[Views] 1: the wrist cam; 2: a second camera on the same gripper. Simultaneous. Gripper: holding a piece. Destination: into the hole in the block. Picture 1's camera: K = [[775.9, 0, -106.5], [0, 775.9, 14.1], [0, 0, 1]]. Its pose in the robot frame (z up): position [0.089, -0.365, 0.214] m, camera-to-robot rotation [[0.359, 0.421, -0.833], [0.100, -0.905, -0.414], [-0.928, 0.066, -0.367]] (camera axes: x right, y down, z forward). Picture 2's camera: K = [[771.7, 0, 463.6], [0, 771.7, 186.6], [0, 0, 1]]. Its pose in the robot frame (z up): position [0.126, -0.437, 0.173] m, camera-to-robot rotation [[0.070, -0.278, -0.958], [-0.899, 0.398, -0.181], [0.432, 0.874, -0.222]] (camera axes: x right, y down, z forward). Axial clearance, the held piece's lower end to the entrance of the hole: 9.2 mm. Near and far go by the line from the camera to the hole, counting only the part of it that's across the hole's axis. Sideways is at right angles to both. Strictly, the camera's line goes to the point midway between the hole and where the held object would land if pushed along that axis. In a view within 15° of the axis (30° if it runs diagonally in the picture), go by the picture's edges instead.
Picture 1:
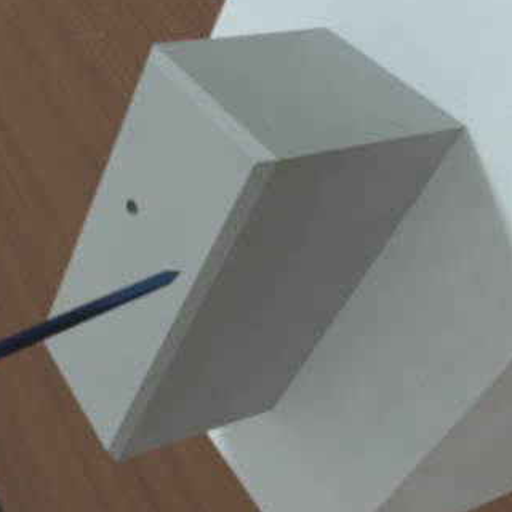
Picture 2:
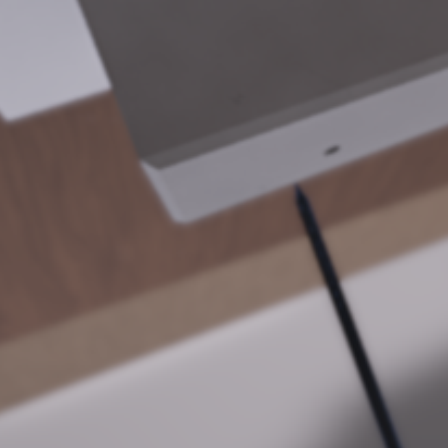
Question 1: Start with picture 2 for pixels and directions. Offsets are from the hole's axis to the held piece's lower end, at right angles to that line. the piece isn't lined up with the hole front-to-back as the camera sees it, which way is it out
forward, toward the camera

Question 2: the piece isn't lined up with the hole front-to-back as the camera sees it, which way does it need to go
back, away from the camera

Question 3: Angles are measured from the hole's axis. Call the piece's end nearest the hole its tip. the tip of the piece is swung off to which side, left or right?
right

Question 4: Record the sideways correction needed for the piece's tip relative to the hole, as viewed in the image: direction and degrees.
Left, 2°

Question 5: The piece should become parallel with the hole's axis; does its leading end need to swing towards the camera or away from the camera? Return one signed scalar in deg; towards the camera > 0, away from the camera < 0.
11

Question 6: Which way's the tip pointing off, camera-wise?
Away from the camera.
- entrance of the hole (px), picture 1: (131, 207)
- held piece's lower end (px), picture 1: (180, 271)
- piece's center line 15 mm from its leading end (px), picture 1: (102, 305)
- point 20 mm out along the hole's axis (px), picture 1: (26, 228)
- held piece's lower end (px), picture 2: (295, 182)
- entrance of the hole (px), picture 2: (332, 150)
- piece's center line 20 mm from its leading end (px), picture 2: (347, 323)
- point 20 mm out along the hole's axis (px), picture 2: (384, 265)
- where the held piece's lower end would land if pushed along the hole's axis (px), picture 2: (268, 120)
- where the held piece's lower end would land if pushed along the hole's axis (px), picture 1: (232, 259)
